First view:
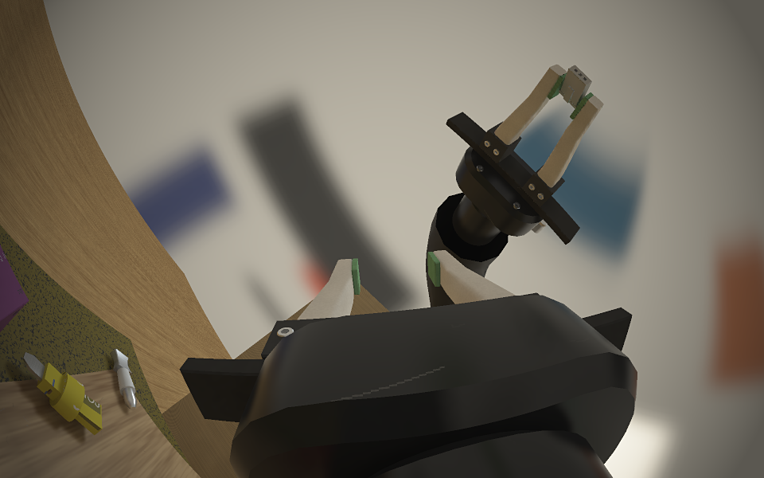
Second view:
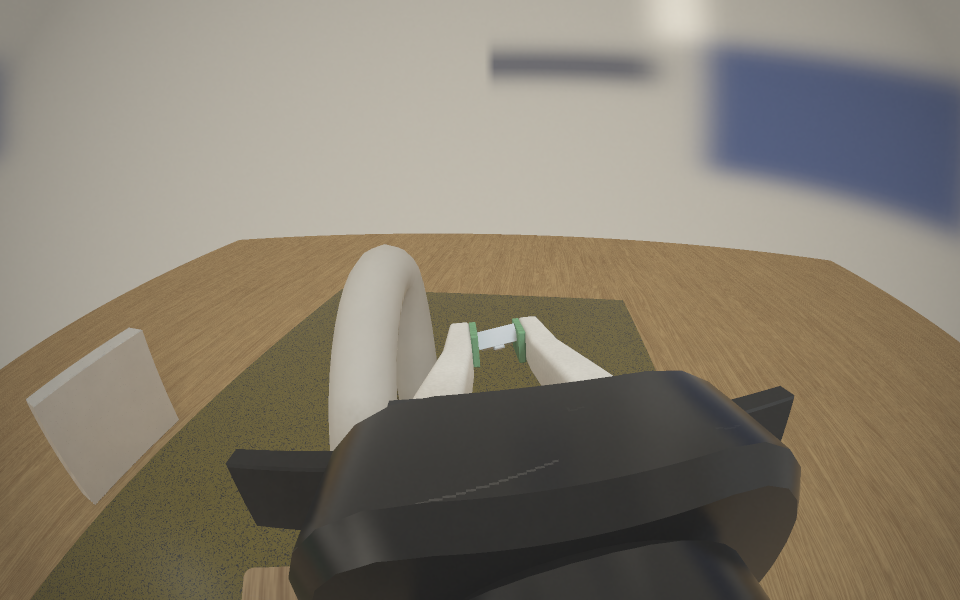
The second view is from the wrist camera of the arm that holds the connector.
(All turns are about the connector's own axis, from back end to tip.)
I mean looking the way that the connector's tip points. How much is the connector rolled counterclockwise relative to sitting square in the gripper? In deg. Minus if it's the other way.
+9
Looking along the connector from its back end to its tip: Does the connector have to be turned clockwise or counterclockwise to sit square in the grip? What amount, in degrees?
Clockwise, 9 degrees
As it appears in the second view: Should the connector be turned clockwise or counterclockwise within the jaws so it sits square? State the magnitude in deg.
Clockwise, 9 degrees
